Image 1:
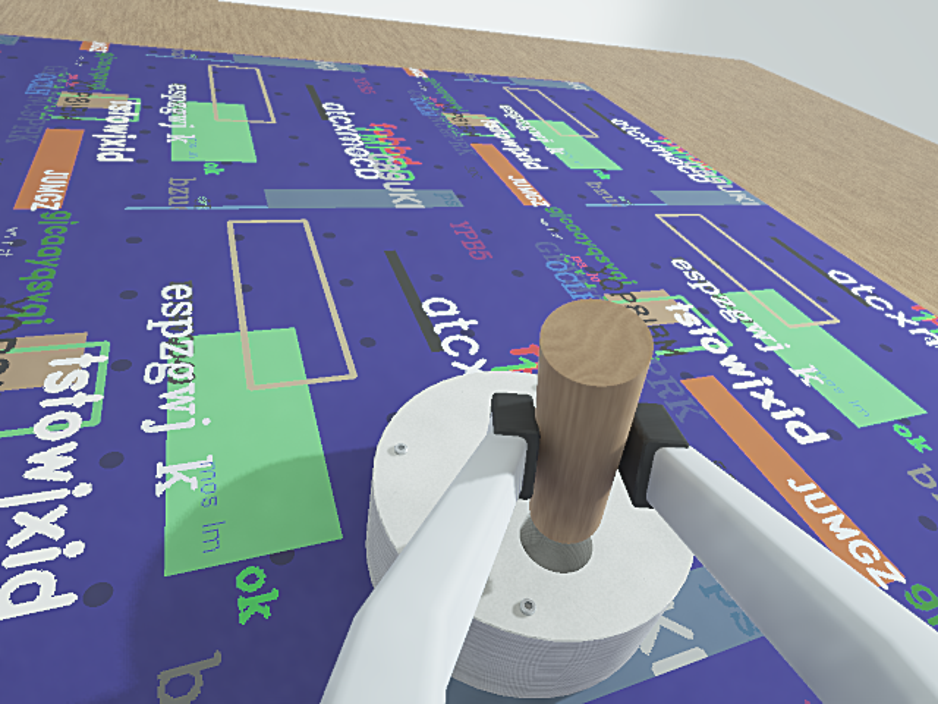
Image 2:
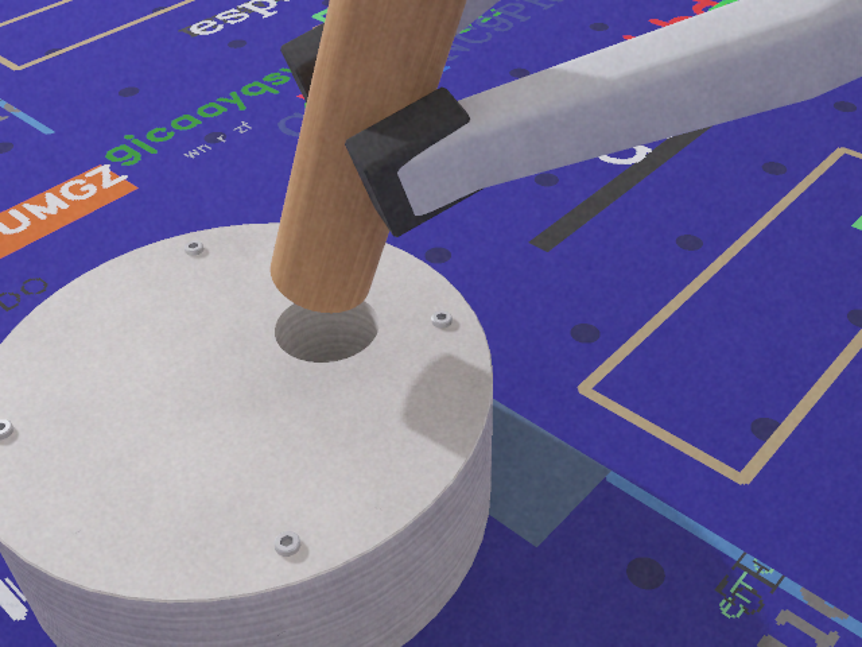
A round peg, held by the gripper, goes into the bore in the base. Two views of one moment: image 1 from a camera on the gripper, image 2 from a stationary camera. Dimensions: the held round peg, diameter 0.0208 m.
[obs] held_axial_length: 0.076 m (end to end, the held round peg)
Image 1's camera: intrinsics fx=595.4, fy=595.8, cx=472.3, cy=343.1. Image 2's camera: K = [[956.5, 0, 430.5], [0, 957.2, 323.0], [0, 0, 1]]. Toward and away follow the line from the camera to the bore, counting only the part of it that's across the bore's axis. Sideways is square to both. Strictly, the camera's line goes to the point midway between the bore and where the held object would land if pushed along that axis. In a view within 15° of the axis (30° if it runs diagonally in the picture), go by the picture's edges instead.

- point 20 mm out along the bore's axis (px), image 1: (574, 497)
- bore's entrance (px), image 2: (326, 326)
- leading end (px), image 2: (320, 275)

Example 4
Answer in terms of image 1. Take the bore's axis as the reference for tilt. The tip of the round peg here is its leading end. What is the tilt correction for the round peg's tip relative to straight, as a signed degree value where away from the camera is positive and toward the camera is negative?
-18°

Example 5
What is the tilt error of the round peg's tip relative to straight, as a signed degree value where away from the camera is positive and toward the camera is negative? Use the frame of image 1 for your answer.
+18°

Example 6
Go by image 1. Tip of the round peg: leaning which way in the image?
Right

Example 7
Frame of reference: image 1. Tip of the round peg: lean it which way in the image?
Left
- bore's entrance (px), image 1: (556, 538)
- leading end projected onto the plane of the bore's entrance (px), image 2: (328, 329)
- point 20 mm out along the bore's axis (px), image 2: (317, 252)
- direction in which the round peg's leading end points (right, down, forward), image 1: [0.05, 0.62, 0.78]

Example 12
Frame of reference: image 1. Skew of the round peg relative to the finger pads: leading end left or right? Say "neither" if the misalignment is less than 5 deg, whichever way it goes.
right
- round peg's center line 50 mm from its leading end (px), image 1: (582, 414)
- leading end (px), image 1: (565, 507)
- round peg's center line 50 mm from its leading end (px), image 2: (379, 67)
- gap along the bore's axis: 14.8 mm
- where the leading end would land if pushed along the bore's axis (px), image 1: (552, 537)
